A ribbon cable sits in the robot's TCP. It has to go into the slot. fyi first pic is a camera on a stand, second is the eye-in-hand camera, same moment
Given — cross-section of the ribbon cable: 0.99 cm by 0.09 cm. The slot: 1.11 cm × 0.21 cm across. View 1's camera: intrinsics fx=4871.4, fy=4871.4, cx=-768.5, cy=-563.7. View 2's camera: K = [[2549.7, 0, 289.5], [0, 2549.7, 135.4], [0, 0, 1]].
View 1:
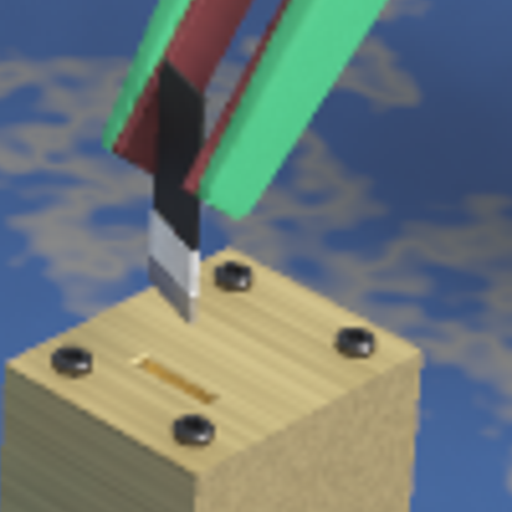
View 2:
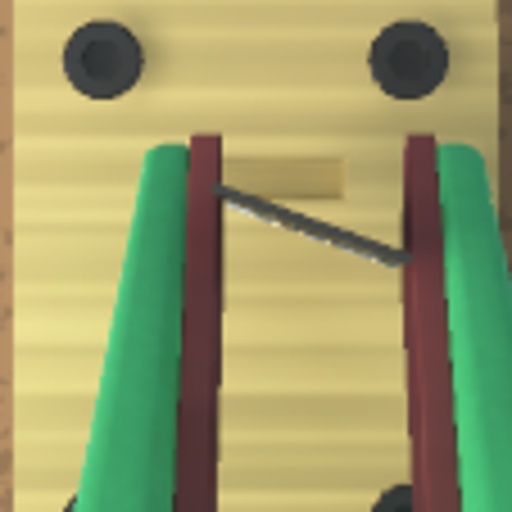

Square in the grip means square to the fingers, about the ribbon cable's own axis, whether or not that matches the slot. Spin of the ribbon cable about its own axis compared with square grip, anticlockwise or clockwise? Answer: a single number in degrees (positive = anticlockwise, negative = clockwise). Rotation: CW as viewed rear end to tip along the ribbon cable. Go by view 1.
-20

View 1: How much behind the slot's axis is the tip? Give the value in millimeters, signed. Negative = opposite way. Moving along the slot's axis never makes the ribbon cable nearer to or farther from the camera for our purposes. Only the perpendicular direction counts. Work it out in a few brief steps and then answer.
Tip at (171, 302), slot at (175, 379)
Gap along the axis ≈ 7.3 mm
Pushed straight in, it lands at (168, 355)
Its miss has a component of 22.9 px away from the viewer
Scale that way ≈ 4.7 px/mm
Offset = 22.9 / 4.7 = 4.9 mm
Final answer: 4.9

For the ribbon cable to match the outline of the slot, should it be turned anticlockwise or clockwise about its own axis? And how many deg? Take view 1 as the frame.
Anticlockwise, 20°

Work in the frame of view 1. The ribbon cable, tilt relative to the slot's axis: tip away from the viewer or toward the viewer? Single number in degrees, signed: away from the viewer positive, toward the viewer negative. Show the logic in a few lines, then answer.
Tip at (171, 302)
30 mm back along its center line: (183, 82)
If it were straight, that would be at (184, 78)
The difference has a component of 4.1 px toward the viewer
At about 4.34 px/mm, that's 4.1 / 4.34 = 0.9 mm
Its rear end leans asin(0.9 / 30) = 2° that way, so its tip points away from the viewer
Final answer: 2
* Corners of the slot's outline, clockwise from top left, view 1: (133, 361), (145, 355), (218, 396), (206, 402)
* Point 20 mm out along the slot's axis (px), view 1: (184, 231)
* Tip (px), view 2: (315, 231)
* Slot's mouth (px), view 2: (251, 178)
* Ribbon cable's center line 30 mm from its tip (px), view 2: (311, 223)
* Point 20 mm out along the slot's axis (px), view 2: (245, 177)
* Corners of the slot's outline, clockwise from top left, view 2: (160, 162), (342, 162), (342, 195), (160, 195)
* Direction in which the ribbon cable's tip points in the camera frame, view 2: [0.02, 0.05, 1.00]
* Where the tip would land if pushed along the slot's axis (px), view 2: (314, 229)

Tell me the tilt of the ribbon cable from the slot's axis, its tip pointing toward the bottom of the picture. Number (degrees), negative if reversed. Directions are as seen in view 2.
2
